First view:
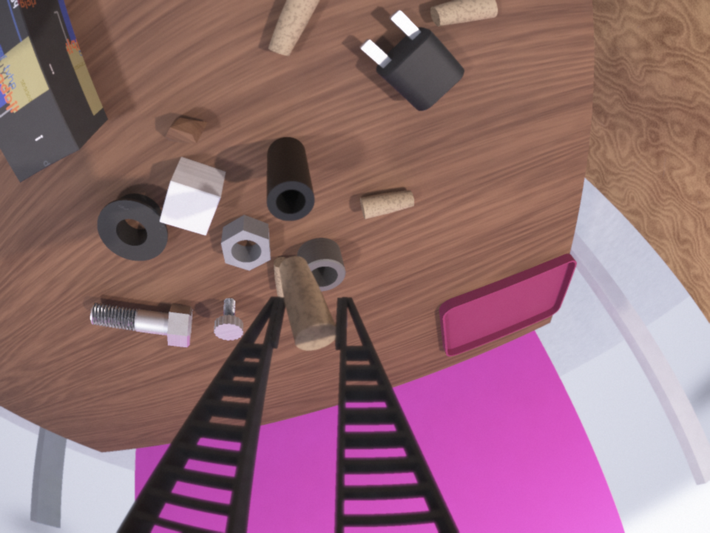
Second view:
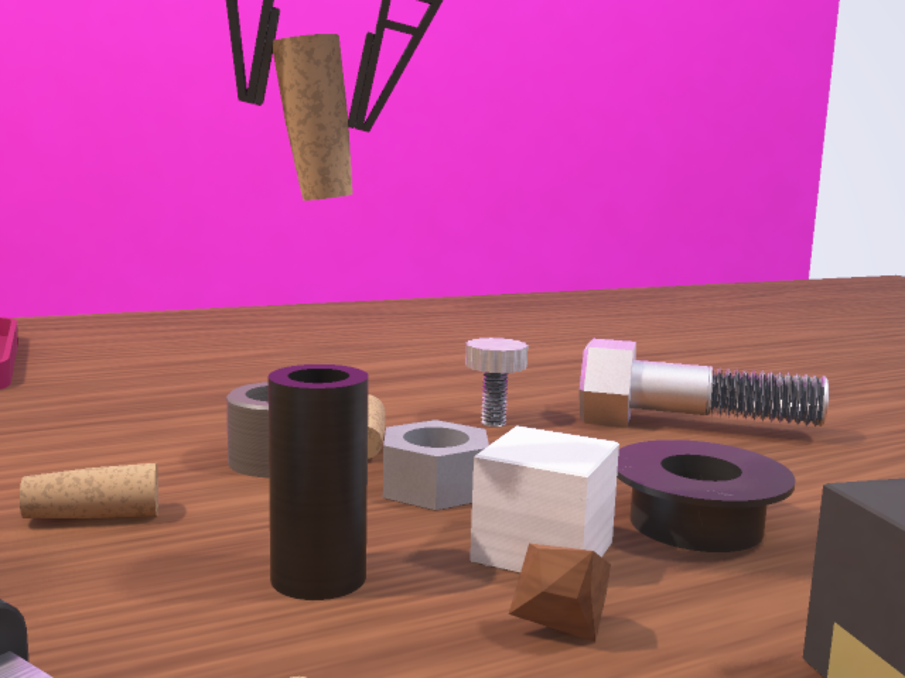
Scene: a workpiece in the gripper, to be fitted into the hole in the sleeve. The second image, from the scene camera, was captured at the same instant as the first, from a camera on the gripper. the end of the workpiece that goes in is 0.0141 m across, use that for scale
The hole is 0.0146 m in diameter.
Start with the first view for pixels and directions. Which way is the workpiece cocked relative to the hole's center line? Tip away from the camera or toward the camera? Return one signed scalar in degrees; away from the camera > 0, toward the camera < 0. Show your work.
If it were straight, the workpiece would be seen about 46° from end-on
It's seen about 45° from end-on
Its back end leans 46 - 45 = 1° toward the camera, so its tip points away from the camera
Answer: 1
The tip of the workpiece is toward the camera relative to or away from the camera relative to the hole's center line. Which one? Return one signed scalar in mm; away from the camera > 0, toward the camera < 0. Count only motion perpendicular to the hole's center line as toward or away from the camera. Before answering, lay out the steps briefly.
The first view: tip at [293, 267], hole at [290, 202]
The second view: tip at [327, 196], hole at [318, 375]
Let g be the gap along the axis, d the offset away from the first view's camera, and s the offset to the right in the first view
s ≈ -1.9 mm
In the first view it looks 25.7 mm out along the axis: 0.57 g + 0.82 d + 0.01 s = 25.7
In the second view it looks 41.0 mm out along the axis: 0.97 g + 0.24 d + 0.01 s = 41.0
Solving: g = 41.7 mm, d = 2.4 mm
Answer: 2.4
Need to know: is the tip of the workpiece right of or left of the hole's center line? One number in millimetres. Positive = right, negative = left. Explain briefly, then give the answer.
Tip at [293, 267], hole at [290, 202]
Gap along the axis ≈ 41.7 mm
Pushed straight in, it lands at [287, 206]
Its miss has a component of 4.0 px left
Scale that way ≈ 2.05 px/mm
Offset = 4.0 / 2.05 = 2.0 mm
Answer: -2.0
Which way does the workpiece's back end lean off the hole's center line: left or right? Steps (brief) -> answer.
Tip at [293, 267]
30 mm back along its center line: [312, 326]
If it were straight, that would be at [300, 329]
The difference has a component of 12.6 px right
At about 2.92 px/mm, that's 12.6 / 2.92 = 4.3 mm
Its back end leans asin(4.3 / 30) = 8° that way, so its tip points left
Answer: Right
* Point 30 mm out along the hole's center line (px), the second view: [318, 248]
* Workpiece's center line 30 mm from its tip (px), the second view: [308, 61]
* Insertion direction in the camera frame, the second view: [-0.03, 0.98, 0.20]
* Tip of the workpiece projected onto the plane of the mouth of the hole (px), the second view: [327, 373]
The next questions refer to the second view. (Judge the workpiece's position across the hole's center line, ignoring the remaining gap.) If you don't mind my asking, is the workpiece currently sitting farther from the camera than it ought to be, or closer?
farther
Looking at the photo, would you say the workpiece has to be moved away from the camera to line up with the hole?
No
